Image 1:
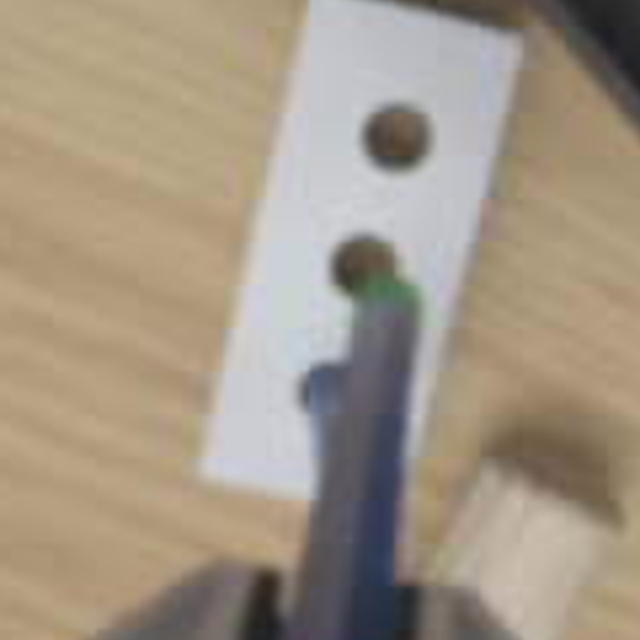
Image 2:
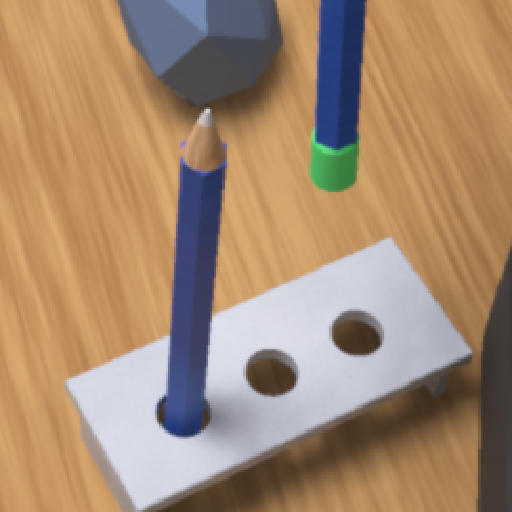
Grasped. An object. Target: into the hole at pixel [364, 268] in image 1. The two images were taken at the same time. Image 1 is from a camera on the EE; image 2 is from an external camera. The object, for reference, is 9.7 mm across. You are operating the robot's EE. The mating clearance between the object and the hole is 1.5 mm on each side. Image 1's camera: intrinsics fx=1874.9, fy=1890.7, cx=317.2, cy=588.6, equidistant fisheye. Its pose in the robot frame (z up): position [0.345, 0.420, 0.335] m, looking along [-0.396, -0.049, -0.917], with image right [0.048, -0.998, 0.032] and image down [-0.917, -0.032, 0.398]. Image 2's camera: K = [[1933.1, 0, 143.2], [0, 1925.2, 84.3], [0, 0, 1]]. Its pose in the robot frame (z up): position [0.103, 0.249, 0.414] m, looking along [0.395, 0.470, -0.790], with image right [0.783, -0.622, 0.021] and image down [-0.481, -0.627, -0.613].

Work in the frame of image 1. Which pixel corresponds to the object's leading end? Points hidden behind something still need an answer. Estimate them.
(387, 306)
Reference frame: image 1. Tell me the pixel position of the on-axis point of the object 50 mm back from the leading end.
(370, 415)
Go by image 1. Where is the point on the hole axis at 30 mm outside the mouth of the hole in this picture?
(374, 314)
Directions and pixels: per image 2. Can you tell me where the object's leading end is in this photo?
(333, 177)
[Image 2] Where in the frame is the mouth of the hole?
(271, 372)
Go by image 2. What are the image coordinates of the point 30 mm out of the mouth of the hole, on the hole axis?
(281, 304)
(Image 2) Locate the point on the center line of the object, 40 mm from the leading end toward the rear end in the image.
(340, 41)
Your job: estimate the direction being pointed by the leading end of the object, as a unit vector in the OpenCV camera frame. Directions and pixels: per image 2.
[0.04, 0.68, 0.73]
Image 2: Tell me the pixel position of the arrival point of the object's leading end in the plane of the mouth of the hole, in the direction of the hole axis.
(304, 343)
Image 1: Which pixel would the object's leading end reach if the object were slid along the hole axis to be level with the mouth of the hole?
(360, 203)
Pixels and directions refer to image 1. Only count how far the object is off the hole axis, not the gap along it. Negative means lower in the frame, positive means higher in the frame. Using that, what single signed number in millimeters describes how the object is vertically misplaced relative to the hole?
+11 mm
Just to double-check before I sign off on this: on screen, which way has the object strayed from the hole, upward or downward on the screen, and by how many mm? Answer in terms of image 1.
Upward, 11 mm
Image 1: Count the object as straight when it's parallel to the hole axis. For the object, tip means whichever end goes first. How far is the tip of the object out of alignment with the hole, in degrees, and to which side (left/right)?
6 degrees, right
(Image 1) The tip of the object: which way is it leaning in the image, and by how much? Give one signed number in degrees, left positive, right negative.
-6°
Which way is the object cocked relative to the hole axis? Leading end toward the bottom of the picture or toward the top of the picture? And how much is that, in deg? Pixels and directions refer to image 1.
Down, 1°
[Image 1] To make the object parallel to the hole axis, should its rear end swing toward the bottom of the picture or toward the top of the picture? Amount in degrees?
Down, 1°
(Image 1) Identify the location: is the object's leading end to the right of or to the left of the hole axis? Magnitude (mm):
Left, 1 mm
